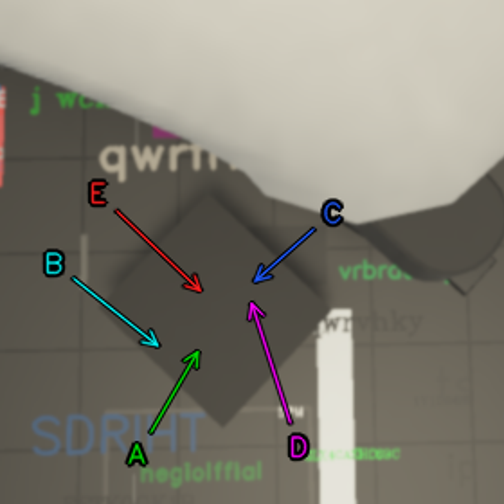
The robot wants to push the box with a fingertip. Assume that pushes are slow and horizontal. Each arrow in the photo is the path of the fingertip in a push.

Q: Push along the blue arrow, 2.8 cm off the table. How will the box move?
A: It slides along with almost no turn.
